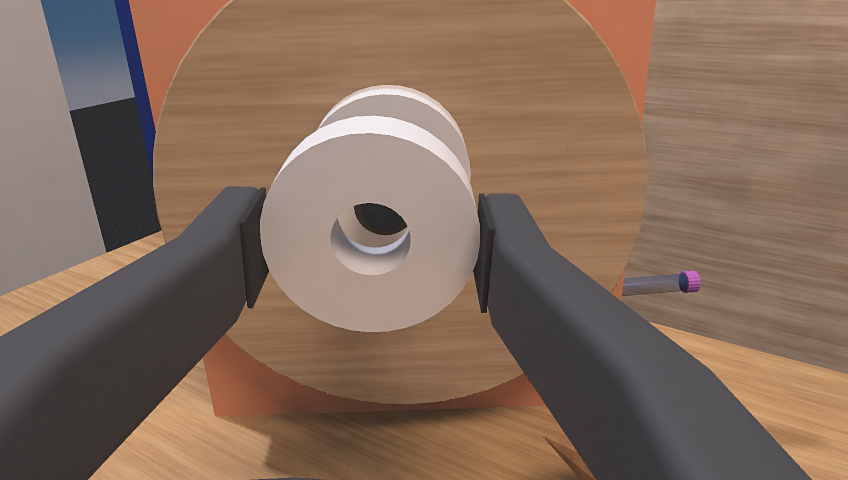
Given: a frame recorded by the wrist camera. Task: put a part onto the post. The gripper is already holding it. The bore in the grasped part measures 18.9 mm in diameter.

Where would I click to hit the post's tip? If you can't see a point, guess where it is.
(384, 209)
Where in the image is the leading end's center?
(374, 214)
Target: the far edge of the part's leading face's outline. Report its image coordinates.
(363, 300)
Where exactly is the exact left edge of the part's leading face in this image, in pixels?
(273, 201)
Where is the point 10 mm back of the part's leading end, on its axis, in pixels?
(371, 231)
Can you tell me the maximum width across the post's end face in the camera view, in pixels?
47 px
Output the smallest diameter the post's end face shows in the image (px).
44 px
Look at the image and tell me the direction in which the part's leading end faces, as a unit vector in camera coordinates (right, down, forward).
[-0.01, -0.43, 0.90]
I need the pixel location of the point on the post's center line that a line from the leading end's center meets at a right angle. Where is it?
(382, 223)
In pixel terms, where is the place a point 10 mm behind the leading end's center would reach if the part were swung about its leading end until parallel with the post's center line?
(372, 230)
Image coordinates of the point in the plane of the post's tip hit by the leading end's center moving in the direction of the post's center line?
(376, 201)
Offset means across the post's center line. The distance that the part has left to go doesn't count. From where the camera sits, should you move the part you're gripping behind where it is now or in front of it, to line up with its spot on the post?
Behind
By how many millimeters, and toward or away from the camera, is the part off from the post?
2.1 mm toward the camera.
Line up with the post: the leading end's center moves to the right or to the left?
right
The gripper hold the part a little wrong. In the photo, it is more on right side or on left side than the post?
Left side
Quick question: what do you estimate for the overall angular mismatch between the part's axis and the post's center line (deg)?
1°
